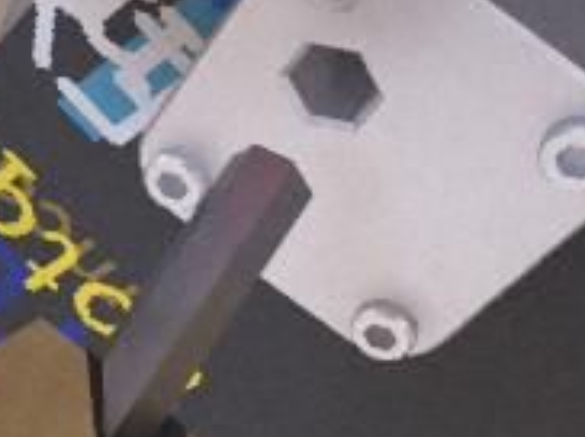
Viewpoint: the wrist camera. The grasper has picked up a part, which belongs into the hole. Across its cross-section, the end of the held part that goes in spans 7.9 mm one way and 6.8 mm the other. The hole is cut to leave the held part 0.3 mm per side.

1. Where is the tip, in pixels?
(275, 171)
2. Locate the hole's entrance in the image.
(329, 88)
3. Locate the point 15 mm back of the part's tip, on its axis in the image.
(182, 309)
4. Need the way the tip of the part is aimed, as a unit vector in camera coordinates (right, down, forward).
[0.55, -0.80, 0.23]
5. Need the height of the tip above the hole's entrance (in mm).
12.6 mm
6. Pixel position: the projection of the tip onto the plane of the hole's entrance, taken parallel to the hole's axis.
(326, 88)
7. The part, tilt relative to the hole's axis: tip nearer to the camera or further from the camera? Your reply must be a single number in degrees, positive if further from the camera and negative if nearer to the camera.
-21
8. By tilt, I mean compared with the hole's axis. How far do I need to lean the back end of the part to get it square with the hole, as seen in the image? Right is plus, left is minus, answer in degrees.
2°
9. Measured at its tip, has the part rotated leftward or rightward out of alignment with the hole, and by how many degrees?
Rightward, 2°
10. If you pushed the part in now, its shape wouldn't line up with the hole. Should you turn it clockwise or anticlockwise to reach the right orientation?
Turn it anticlockwise.
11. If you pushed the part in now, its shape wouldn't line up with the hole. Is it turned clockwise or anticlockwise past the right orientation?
It's turned clockwise past it.
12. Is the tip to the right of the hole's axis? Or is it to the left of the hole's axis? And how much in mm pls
Left, 0.2 mm
